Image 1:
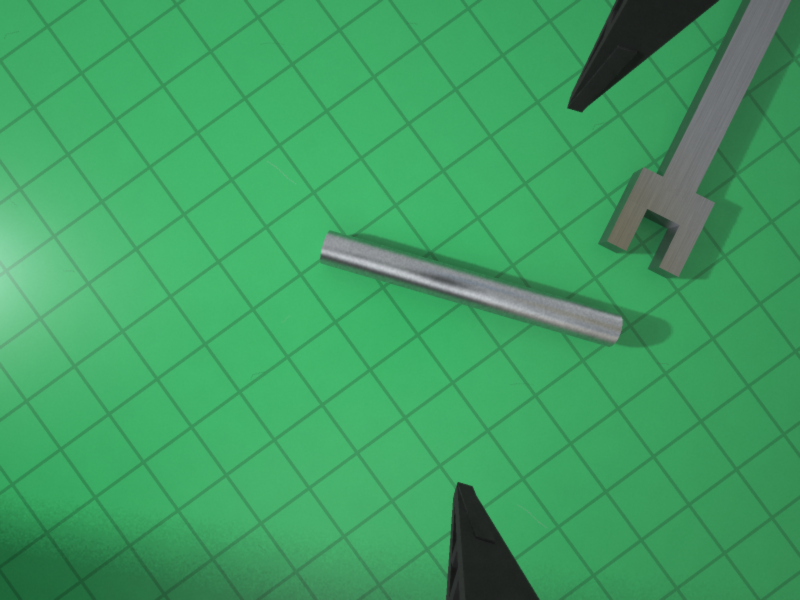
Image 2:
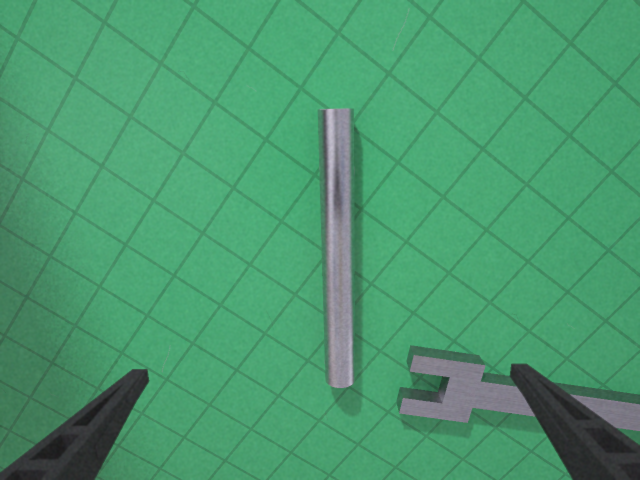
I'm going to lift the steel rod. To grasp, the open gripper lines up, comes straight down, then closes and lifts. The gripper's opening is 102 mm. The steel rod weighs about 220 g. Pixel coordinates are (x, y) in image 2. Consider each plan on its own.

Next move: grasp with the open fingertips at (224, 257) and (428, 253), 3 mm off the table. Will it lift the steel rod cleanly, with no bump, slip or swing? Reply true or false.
true

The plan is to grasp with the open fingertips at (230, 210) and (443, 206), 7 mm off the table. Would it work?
Yes.

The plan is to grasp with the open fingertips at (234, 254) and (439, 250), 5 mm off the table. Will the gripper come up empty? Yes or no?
No

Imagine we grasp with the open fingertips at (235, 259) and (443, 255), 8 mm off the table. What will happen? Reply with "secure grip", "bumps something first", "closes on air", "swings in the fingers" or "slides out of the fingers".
secure grip

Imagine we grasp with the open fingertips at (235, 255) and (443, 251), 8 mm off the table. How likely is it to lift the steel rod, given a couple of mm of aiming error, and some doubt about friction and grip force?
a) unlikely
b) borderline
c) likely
c
